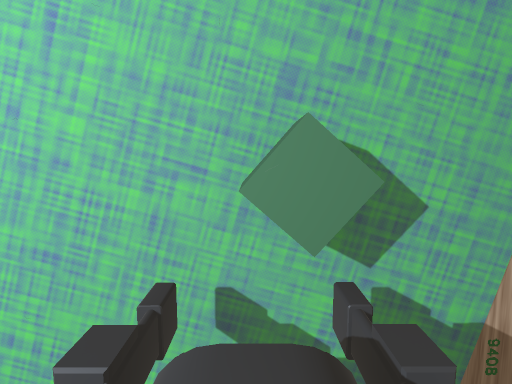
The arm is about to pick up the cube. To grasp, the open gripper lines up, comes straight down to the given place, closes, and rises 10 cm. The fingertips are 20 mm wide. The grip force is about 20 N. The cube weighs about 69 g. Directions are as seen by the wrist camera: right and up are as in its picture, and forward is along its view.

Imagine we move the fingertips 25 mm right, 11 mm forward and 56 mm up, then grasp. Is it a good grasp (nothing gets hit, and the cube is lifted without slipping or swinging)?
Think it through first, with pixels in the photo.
Open fingertips: (233, 186) and (377, 186)
Their height above the table: 13 mm
Way in: clear.
The fingers overlap it by 29 mm from their tips.
Width at the pads: 59 mm
Once gripped, the pads press on it head-on.
Weight: about 69 g
Center of mass: (303, 182), 3 mm horizontally from the middle of where it's gripped
The pads can hold that.
Answer: Yes.
